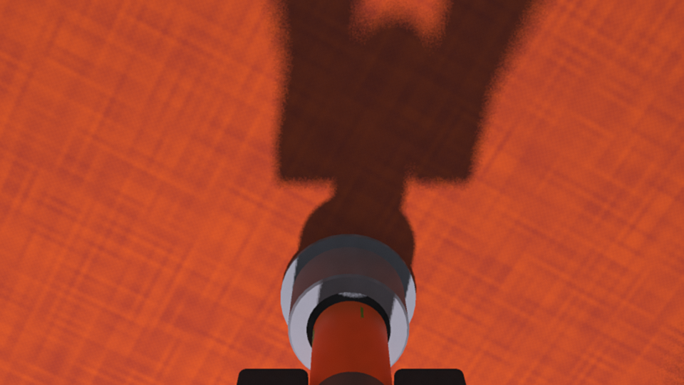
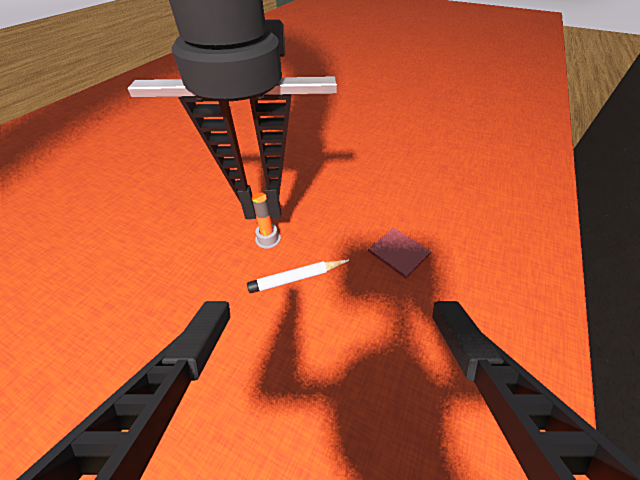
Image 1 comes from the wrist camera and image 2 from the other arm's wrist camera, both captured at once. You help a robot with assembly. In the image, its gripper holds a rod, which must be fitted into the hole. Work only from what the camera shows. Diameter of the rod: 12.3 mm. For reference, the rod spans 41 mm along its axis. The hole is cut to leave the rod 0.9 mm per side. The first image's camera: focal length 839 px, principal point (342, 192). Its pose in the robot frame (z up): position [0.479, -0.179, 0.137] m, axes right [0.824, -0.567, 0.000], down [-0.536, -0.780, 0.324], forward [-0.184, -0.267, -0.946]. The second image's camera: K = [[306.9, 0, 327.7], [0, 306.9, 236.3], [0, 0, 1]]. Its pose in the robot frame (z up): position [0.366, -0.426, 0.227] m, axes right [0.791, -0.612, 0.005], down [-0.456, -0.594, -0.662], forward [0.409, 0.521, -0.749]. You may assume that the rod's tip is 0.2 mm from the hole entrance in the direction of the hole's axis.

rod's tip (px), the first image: (349, 334)
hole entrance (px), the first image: (348, 330)
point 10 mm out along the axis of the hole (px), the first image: (349, 361)
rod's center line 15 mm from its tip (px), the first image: (350, 383)
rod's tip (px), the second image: (266, 230)
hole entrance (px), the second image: (266, 230)
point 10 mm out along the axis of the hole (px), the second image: (264, 222)
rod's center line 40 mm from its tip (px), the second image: (259, 198)
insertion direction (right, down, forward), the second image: [-0.01, 0.66, 0.75]
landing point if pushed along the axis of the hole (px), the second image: (266, 230)
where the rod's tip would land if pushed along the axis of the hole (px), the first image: (349, 334)

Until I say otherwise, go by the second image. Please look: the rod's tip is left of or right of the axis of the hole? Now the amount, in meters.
right, 0.0001 m

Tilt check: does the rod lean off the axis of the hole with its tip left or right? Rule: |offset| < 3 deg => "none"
none

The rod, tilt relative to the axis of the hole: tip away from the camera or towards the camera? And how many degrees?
0 deg

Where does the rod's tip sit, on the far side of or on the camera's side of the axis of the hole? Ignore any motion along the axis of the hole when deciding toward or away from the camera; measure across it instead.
camera's side
